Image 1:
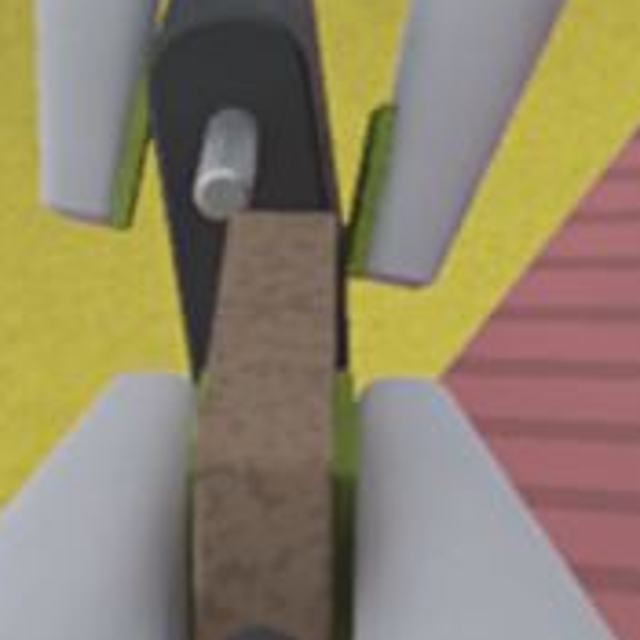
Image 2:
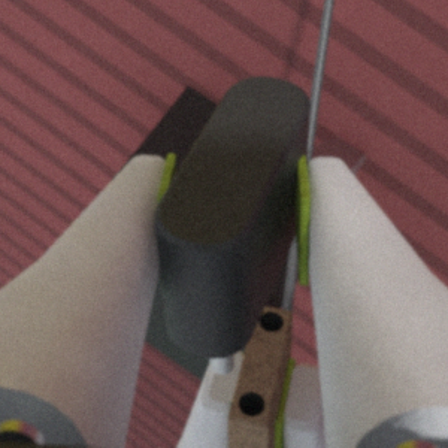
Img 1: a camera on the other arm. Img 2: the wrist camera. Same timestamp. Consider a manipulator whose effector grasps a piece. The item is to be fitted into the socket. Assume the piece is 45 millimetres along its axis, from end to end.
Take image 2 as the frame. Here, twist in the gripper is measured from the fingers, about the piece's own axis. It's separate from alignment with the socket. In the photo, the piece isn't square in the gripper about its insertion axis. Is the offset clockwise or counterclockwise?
Clockwise
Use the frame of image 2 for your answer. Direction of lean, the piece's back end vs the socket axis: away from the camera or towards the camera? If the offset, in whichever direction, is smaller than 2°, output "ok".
ok
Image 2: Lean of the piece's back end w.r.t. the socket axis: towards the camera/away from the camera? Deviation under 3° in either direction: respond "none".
none
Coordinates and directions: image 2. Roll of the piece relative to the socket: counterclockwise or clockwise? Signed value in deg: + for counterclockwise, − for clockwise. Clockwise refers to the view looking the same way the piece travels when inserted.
-8
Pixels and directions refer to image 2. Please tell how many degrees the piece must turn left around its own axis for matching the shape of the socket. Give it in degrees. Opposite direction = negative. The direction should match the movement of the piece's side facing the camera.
-8
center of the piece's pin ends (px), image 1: (239, 306)
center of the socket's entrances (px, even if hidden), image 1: (282, 377)
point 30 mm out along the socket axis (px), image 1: (292, 240)
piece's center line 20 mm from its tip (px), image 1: (249, 223)
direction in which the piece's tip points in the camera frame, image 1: [-0.11, 0.33, -0.94]
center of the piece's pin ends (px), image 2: (240, 324)
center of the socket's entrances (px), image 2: (261, 361)
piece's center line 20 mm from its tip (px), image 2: (239, 254)
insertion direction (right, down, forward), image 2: [0.08, 0.78, 0.63]
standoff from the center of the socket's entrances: 11.9 mm
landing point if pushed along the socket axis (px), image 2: (241, 361)
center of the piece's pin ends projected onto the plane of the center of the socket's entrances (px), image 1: (231, 365)
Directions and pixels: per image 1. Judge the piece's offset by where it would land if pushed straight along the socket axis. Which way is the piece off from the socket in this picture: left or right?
left
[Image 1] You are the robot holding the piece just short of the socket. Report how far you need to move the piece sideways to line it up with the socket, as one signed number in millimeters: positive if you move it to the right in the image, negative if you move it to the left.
+3.9 mm
